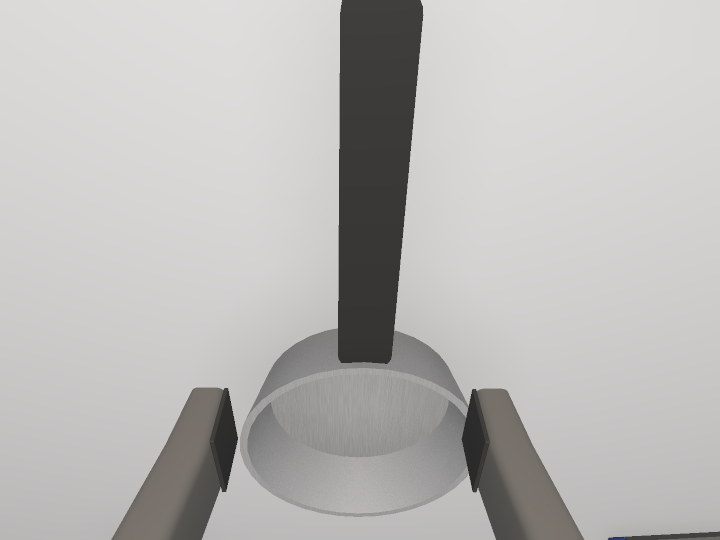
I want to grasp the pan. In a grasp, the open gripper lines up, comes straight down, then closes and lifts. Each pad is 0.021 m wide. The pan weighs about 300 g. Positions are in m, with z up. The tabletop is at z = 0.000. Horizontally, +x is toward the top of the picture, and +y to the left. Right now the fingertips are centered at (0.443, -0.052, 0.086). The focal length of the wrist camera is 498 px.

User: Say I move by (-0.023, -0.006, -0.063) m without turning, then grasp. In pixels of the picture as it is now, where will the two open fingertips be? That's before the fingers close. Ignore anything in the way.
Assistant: (288, 325) and (446, 326)

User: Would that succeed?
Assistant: Yes
